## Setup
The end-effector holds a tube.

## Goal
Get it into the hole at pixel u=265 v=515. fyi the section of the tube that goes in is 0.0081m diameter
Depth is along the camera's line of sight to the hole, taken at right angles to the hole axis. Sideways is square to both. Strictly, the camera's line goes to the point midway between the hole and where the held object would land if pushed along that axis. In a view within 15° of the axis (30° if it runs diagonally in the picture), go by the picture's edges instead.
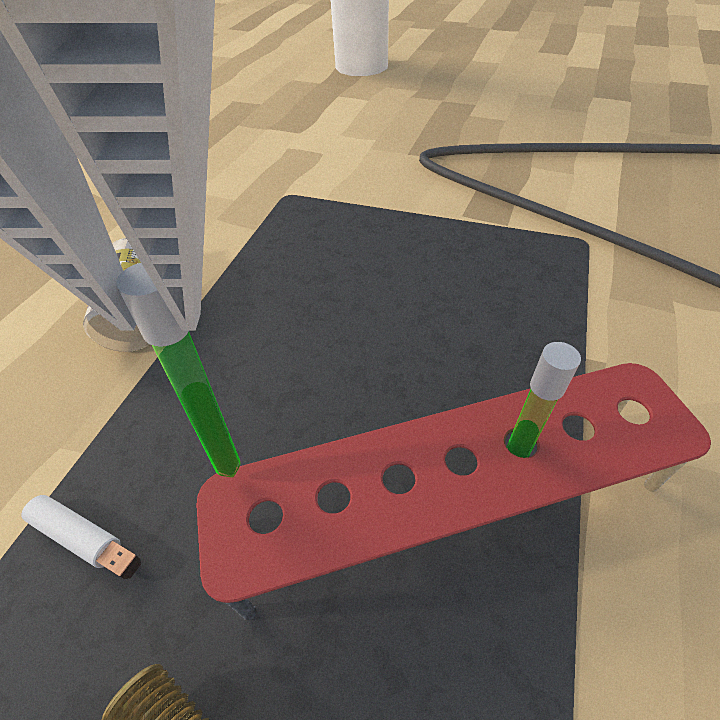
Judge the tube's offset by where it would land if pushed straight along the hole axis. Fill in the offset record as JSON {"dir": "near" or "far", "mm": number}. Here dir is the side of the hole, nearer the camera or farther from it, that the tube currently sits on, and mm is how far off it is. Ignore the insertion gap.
{"dir": "far", "mm": 17.6}

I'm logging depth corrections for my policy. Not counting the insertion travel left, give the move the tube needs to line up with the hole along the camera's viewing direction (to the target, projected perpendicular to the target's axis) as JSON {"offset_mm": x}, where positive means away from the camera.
{"offset_mm": -17.6}

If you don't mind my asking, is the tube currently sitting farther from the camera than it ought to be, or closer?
farther

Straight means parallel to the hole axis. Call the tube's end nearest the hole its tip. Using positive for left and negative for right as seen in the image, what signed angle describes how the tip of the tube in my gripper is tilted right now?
3°

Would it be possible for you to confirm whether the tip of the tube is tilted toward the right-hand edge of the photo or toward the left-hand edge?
It is tilted toward the left-hand edge.

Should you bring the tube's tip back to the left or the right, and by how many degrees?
The right, 3°

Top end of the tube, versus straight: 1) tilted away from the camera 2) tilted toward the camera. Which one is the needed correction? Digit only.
1

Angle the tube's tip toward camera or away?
toward

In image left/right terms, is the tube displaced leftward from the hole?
Yes

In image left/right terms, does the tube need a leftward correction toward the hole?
No
